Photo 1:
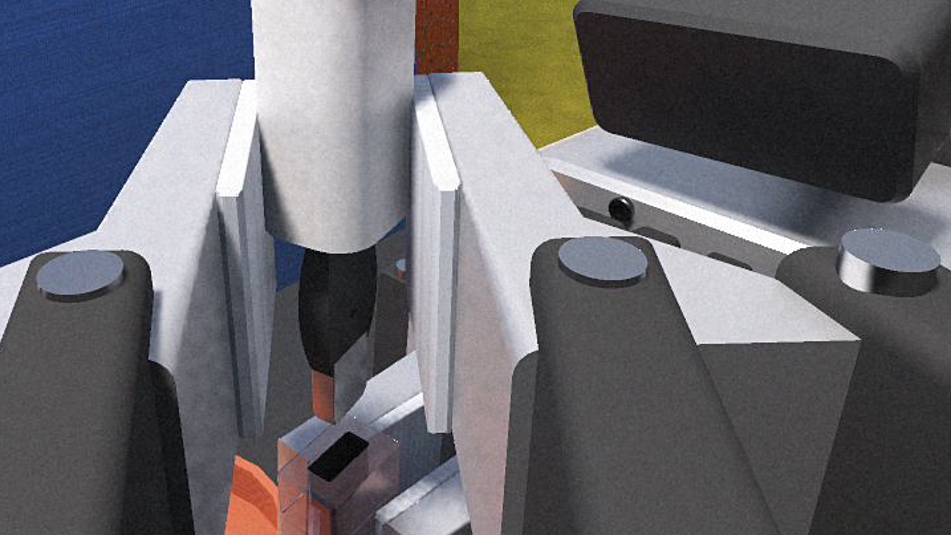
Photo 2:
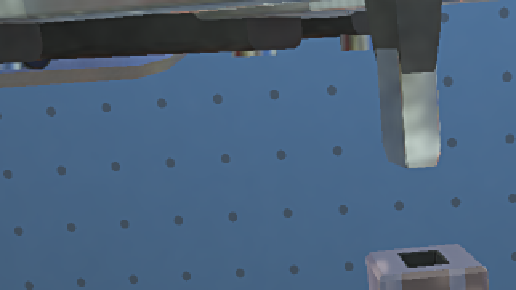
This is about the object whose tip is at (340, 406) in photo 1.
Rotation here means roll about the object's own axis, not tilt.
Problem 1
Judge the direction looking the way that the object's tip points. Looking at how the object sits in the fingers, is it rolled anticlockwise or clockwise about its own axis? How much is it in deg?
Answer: 32 degrees clockwise

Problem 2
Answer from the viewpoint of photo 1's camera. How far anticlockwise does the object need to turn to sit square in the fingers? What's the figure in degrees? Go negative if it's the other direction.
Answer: 32
